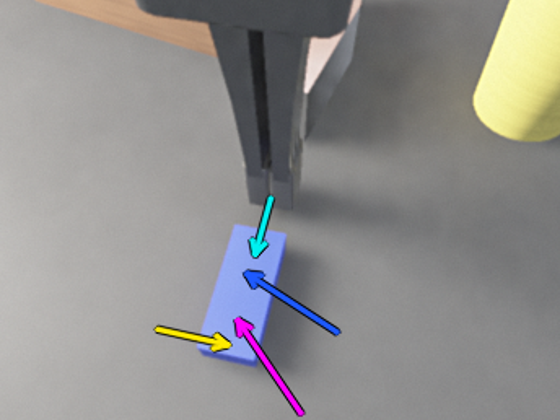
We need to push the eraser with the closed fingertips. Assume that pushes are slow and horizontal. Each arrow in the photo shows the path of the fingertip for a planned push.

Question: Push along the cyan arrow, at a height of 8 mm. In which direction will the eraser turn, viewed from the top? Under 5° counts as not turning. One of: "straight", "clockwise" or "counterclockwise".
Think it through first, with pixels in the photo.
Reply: The push goes from (270, 198) to (255, 254).
In the photo, it goes mostly down.
The center of mass is at (245, 293).
The push's line passes through the center of mass.
Pushing down, through the center of mass, slides it with almost no turn.
Answer: straight
